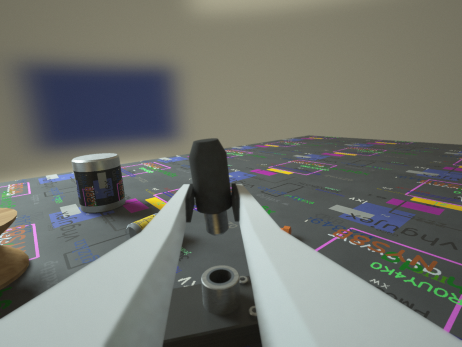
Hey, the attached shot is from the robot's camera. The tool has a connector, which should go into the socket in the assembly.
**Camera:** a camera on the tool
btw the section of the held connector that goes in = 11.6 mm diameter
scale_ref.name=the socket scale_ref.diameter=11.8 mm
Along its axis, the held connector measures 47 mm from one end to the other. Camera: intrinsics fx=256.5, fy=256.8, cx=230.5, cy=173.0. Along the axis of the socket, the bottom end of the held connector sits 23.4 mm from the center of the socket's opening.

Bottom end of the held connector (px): [218, 231]
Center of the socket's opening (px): [220, 276]
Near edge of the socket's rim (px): [220, 283]
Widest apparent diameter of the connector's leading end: 16 px
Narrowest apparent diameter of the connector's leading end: 7 px
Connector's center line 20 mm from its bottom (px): [213, 195]
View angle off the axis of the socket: 54°
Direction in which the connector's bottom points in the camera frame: [0.11, 0.96, 0.25]
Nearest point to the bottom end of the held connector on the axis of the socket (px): [218, 235]
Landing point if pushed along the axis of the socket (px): [220, 271]

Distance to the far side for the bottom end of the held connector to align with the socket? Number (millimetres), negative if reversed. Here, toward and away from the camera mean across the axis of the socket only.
-3.8

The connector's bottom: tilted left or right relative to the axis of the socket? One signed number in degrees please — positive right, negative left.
4
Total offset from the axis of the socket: 3.8 mm
